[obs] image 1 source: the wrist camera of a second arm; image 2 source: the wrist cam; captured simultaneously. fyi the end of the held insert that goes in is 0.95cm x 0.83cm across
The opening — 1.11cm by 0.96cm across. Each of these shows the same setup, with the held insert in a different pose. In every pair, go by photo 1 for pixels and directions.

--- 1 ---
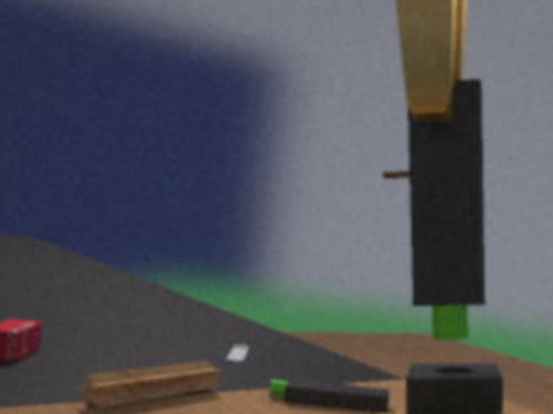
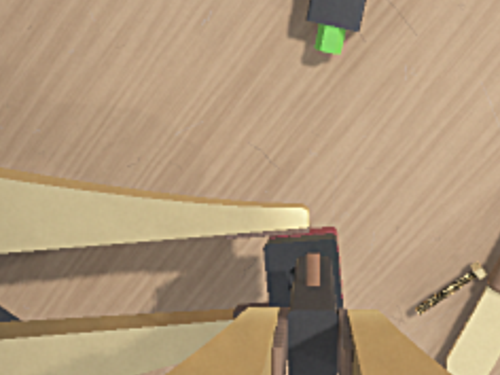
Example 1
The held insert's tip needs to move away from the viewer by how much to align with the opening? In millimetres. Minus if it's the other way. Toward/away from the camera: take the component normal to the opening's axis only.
-3.6

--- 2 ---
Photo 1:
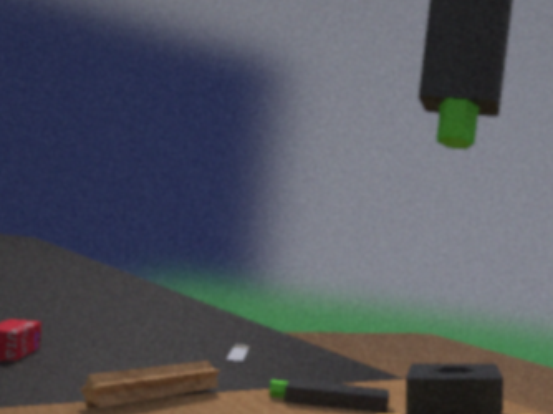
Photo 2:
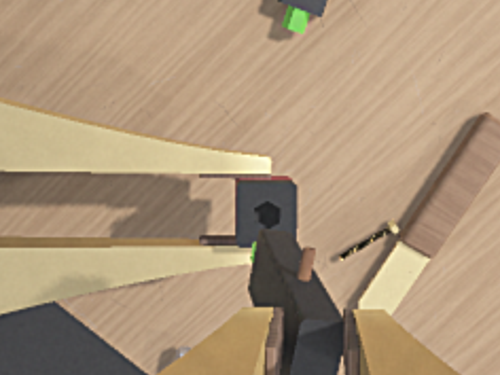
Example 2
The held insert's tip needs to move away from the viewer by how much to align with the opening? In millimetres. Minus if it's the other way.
4.6
